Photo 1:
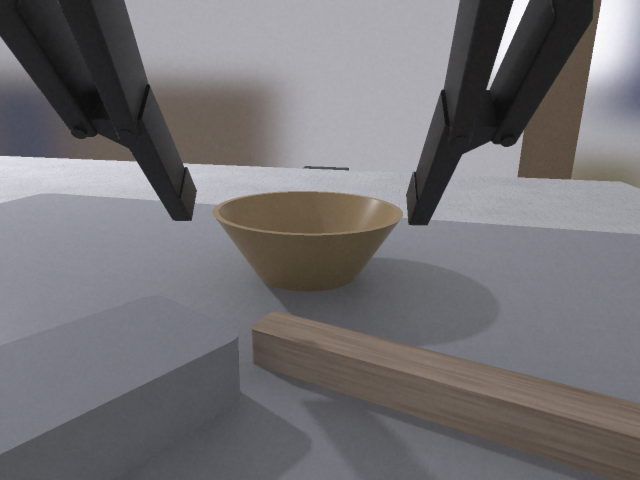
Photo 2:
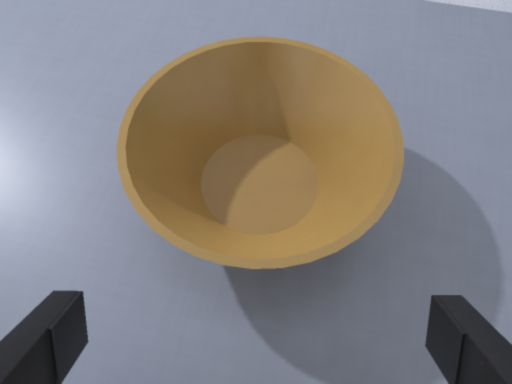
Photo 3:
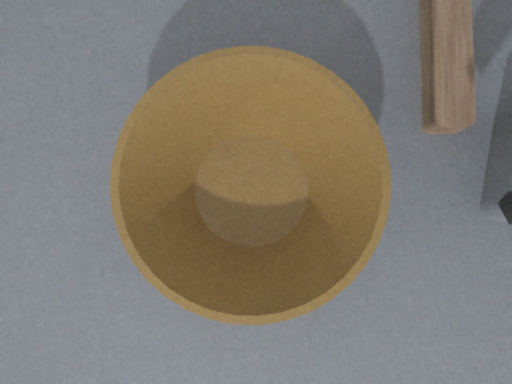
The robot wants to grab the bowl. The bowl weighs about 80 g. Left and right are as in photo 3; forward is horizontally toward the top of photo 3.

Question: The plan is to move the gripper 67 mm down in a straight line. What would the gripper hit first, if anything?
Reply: The bar of soap
